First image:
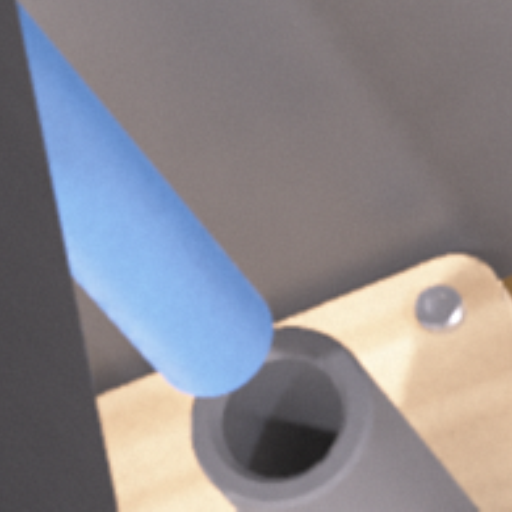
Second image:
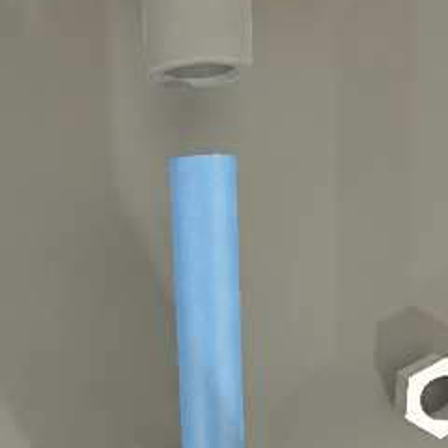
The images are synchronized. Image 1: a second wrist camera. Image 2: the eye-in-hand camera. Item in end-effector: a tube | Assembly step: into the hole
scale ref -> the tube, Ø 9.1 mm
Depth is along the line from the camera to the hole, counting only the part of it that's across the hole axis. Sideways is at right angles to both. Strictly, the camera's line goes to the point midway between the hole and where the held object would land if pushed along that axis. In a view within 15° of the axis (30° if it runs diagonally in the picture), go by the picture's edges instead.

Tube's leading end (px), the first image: [212, 336]
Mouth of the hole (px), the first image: [277, 412]
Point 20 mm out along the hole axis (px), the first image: [153, 268]
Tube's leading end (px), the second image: [202, 159]
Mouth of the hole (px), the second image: [199, 75]
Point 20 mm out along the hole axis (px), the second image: [204, 228]
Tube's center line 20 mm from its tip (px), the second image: [207, 306]
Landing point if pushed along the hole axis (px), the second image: [199, 75]
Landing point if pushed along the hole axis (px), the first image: [277, 412]
